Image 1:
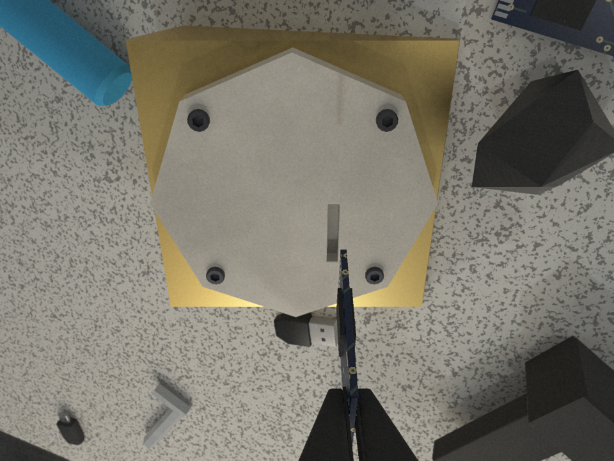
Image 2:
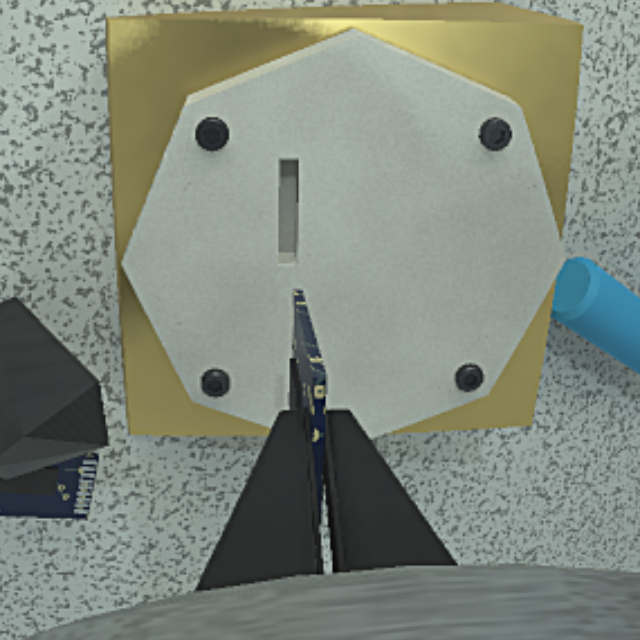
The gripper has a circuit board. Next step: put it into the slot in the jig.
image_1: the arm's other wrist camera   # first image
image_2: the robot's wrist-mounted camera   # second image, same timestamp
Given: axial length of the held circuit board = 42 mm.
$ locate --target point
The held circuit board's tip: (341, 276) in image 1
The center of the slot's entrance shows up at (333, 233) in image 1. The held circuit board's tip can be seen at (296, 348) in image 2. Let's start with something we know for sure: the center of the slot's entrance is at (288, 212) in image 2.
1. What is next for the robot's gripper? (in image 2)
Swing the circuit board's back end 11.6° away from the camera, pivoting on its tip. Move the circuit board 1.5 mm right and 9.3 mm toward the camera. Then push it straight in.

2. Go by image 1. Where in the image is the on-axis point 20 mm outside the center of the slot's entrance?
(335, 265)

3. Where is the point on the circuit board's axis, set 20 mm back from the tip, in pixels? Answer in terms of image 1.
(345, 337)

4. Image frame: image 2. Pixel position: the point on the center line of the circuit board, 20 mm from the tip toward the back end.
(305, 390)

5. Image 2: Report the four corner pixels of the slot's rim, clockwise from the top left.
(279, 159), (299, 159), (296, 263), (277, 263)

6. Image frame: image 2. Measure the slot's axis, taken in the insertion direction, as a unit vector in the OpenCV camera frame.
[0.00, -0.28, 0.96]

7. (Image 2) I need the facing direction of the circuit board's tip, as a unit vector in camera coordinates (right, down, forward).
[0.00, -0.08, 1.00]

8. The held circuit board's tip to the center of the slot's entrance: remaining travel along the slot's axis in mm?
39.7 mm

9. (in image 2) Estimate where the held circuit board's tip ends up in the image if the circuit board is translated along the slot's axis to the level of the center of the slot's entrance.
(286, 254)

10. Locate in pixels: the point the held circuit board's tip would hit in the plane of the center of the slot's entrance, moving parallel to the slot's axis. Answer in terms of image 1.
(334, 209)
